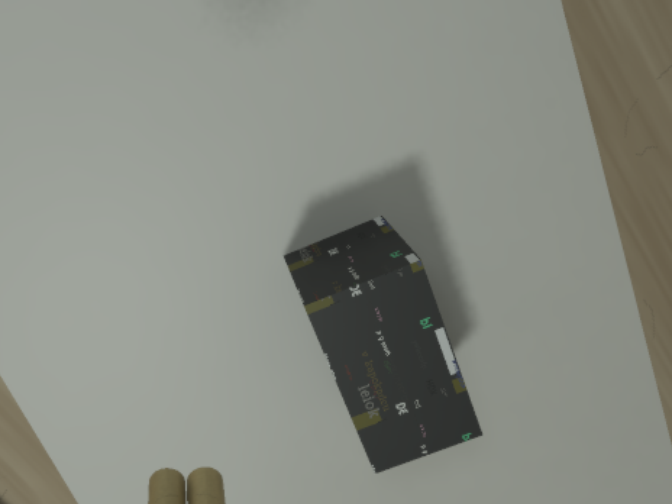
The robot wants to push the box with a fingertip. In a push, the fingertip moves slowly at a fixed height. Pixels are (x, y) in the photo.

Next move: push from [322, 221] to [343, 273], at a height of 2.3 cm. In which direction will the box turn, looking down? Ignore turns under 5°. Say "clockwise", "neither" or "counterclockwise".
neither
